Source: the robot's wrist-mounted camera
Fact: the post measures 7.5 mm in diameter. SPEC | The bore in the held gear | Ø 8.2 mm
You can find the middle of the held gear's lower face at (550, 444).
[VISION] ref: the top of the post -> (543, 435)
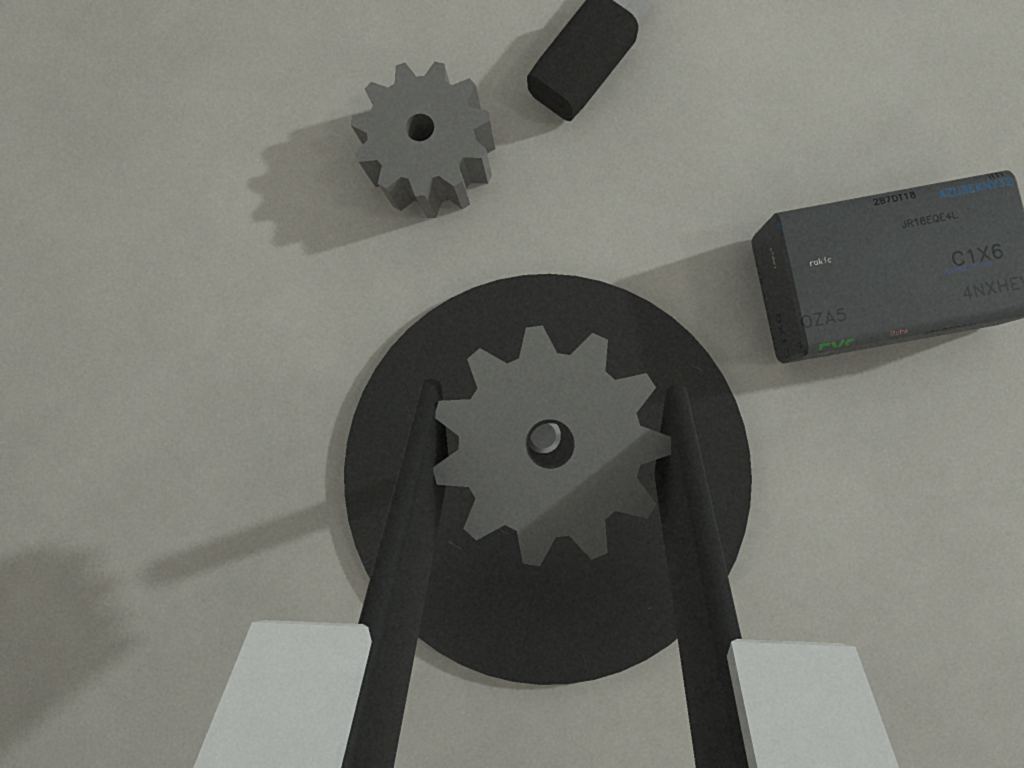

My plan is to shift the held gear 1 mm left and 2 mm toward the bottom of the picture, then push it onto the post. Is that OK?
No. That move goes the wrong way. Shift the held gear 1 mm left and 2 mm toward the top of the picture. Then guide it straight on.
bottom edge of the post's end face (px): (543, 448)
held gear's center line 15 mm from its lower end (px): (549, 444)
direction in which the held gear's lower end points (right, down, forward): [0.05, 0.10, 0.99]
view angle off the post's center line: 1°
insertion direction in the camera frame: [0.05, 0.10, 0.99]

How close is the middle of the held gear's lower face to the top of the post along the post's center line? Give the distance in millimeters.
Unclear when looking along the axis: roughly 4 to 20 mm. A side view would help.
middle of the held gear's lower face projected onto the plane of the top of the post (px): (550, 444)
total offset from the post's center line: 2 mm
